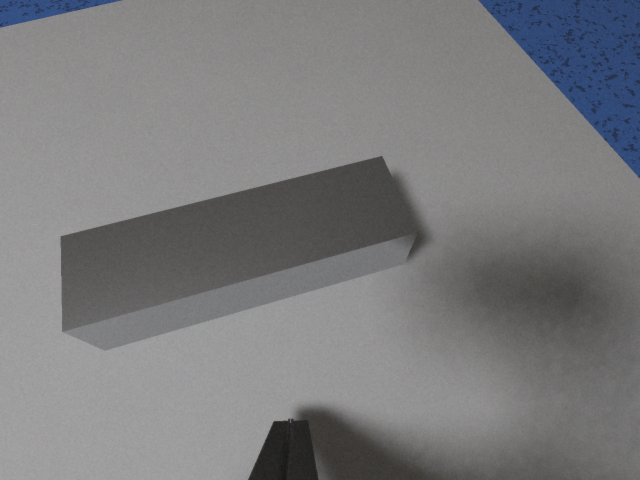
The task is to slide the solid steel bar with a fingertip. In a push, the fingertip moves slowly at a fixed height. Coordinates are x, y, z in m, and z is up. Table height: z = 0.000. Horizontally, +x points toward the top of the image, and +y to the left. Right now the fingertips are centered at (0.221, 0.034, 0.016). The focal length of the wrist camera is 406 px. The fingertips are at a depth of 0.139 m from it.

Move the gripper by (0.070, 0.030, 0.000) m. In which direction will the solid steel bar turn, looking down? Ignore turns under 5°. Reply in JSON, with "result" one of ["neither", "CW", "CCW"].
{"result": "CW"}
